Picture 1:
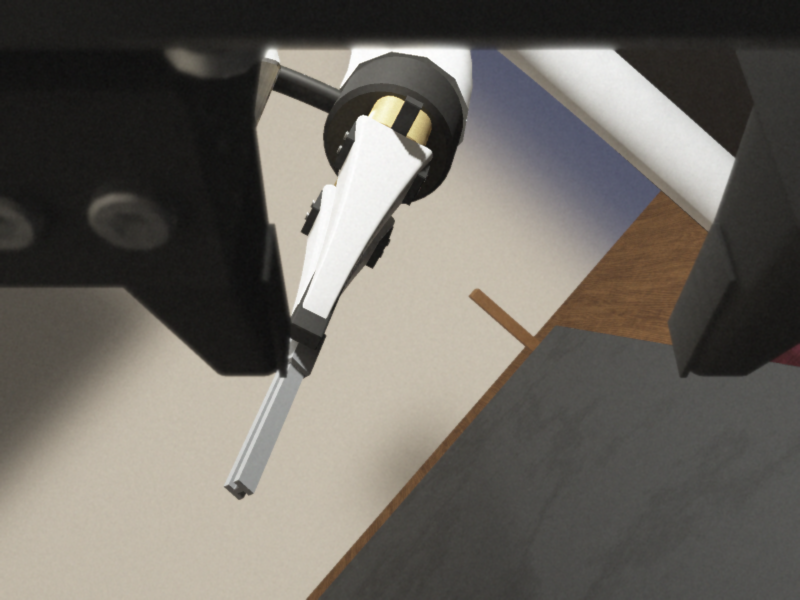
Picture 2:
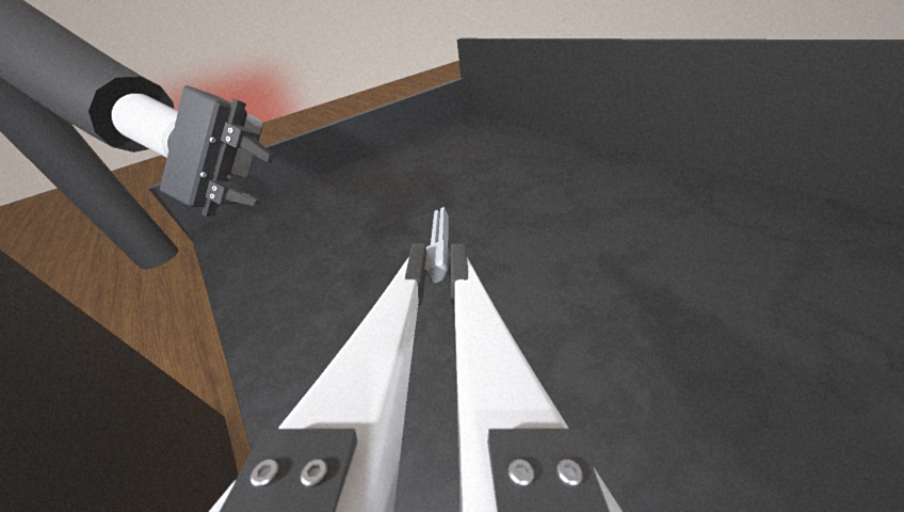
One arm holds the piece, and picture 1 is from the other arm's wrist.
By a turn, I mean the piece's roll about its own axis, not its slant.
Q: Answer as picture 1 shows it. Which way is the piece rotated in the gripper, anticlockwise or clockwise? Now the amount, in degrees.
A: 25° clockwise

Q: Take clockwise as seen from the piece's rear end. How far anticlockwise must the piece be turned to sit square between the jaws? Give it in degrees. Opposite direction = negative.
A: -25

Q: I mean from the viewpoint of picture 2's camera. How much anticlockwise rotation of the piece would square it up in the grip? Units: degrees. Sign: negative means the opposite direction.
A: -25

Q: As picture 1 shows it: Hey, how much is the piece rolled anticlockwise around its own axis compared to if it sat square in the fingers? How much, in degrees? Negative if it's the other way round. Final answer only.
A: -25
